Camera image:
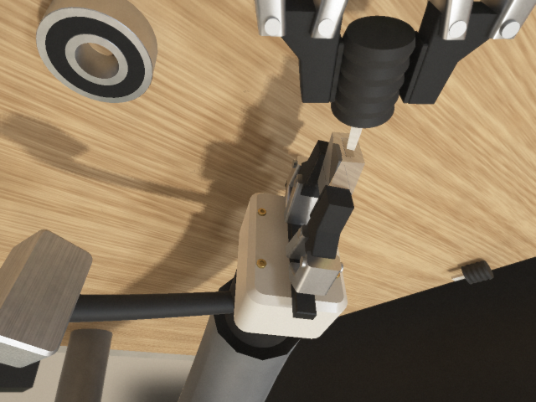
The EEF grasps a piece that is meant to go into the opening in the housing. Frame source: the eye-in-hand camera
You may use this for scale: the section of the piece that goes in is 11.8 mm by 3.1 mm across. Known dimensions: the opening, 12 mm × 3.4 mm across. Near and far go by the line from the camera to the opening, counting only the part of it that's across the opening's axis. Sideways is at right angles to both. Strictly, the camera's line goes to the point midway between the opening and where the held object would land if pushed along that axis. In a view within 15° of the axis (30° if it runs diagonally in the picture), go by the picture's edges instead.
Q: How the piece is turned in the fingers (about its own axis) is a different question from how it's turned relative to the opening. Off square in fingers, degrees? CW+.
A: +23°
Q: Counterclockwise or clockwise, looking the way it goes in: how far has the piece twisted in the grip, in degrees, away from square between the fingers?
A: clockwise, 23 degrees
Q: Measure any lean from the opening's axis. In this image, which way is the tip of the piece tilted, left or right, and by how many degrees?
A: Right, 5 degrees
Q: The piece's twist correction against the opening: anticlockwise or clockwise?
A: The twist correction is anticlockwise.
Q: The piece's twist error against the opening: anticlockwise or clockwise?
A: The twist error is clockwise.
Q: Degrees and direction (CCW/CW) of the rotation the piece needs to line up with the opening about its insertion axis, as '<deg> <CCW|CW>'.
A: 23 CCW
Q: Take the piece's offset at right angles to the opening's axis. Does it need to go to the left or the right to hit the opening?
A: left
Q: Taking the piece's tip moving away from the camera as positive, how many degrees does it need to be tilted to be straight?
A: -2°
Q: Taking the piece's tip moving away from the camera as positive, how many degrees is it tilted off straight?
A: 2°
